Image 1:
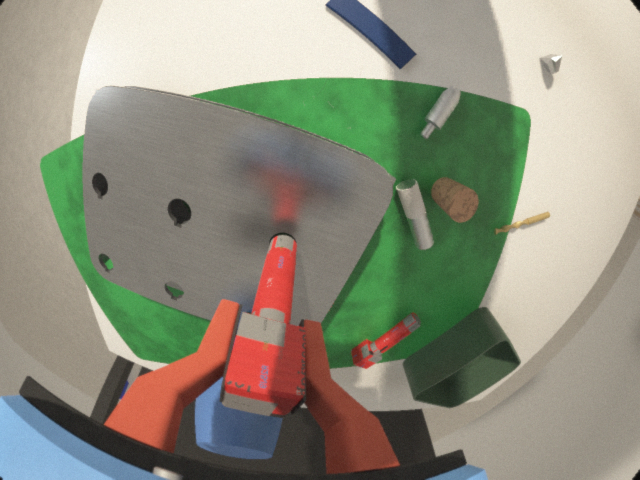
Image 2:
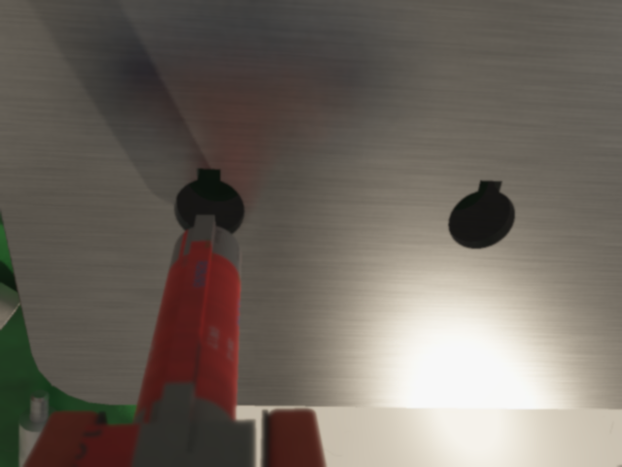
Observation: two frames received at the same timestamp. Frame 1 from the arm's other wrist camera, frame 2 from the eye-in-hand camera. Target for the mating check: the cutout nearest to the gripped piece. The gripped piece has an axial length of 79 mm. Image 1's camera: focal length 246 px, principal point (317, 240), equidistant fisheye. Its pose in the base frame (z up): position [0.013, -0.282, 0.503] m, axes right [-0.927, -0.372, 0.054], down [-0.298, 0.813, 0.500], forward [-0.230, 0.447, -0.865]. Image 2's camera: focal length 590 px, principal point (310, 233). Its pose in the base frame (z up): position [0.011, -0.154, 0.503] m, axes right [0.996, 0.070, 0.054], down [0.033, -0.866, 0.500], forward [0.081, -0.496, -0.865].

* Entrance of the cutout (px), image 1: (282, 244)
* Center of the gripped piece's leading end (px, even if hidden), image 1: (283, 246)
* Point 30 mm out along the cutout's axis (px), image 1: (278, 280)
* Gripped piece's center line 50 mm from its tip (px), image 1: (269, 326)
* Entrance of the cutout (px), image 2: (209, 210)
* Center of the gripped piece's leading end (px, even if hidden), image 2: (207, 253)
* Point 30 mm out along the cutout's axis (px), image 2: (192, 291)
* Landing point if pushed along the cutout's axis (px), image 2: (212, 230)
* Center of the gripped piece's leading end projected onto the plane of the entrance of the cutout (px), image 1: (284, 237)
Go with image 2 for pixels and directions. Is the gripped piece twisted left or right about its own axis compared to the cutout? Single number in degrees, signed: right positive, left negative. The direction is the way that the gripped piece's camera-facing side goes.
-2
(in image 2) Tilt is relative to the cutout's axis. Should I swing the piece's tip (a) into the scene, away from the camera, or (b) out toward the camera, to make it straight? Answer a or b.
b
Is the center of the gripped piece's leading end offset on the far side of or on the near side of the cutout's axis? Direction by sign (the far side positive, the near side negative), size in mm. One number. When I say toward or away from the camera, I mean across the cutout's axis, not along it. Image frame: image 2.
4.7
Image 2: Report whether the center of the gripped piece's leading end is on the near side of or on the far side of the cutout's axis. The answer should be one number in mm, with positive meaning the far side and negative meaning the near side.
4.7
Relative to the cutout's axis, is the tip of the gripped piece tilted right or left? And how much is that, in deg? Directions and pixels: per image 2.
Left, 1°
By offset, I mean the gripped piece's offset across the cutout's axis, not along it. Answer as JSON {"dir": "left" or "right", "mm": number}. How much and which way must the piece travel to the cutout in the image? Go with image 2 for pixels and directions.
{"dir": "left", "mm": 1.3}
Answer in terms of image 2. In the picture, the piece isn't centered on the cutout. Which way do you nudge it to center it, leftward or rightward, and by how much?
Leftward, 1.3 mm
